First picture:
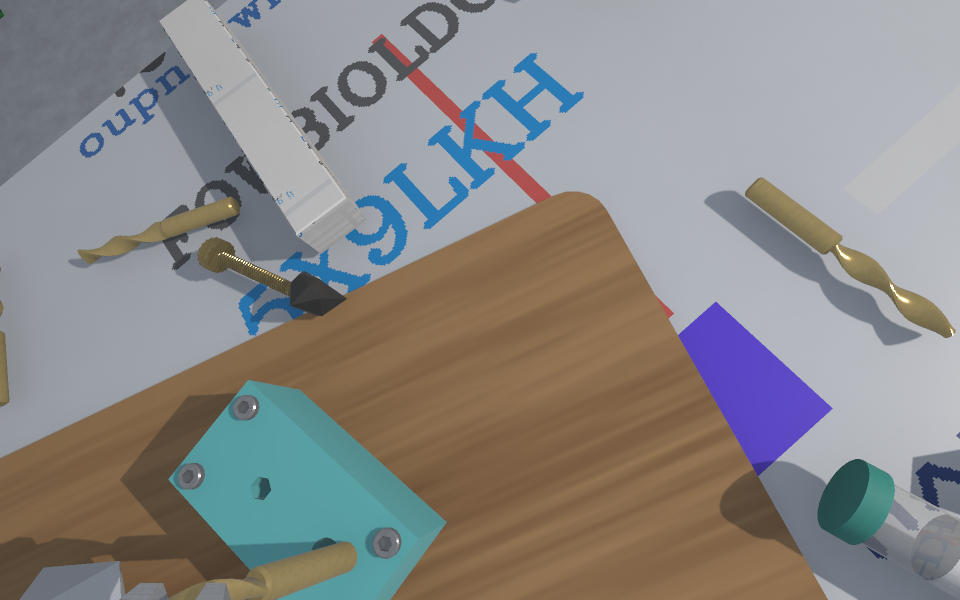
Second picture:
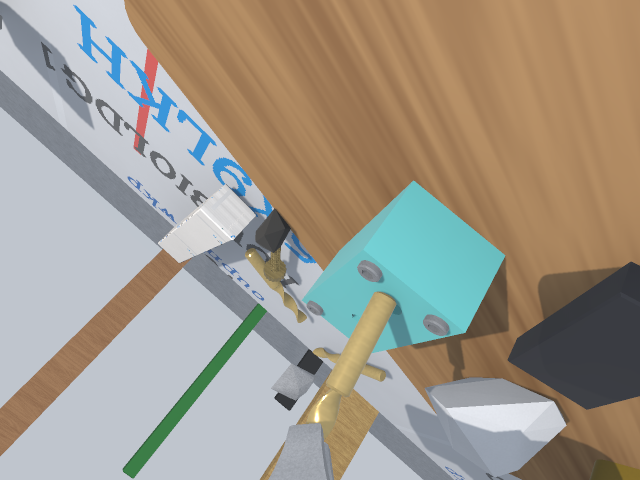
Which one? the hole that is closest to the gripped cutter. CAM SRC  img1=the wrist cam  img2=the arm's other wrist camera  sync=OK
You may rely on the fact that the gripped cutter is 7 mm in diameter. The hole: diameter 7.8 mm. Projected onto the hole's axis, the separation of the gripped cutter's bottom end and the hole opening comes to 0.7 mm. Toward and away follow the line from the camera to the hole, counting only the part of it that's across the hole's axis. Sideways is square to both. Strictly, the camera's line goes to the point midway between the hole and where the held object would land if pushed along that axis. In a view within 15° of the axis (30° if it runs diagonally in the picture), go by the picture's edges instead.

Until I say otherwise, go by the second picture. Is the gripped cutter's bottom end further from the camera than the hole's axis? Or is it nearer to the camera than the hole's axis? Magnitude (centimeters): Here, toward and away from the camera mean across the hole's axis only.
0.56 cm nearer
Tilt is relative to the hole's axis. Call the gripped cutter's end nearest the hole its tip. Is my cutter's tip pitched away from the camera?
No.
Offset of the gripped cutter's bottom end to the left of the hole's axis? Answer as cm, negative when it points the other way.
0.24
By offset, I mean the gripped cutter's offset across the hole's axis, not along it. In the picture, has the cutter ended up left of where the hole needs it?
Yes
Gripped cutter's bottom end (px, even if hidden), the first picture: (346, 556)
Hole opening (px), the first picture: (325, 554)
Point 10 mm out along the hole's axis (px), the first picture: (304, 563)
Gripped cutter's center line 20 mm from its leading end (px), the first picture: (288, 575)
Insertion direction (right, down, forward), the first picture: [0.18, 0.26, 0.95]
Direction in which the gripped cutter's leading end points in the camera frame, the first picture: [0.38, 0.24, 0.90]
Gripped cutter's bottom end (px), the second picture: (386, 296)
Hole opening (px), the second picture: (390, 306)
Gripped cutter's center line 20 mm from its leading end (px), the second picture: (352, 361)
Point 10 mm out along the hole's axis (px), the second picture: (372, 333)
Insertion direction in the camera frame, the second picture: [0.56, -0.70, 0.43]
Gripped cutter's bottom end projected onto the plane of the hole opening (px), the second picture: (387, 294)
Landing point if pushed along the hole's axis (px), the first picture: (348, 555)
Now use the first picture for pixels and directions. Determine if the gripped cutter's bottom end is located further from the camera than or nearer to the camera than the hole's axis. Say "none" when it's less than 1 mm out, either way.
Nearer
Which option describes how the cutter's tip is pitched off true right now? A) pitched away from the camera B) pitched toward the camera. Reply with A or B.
B
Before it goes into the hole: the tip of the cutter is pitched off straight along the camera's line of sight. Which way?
Toward the lens
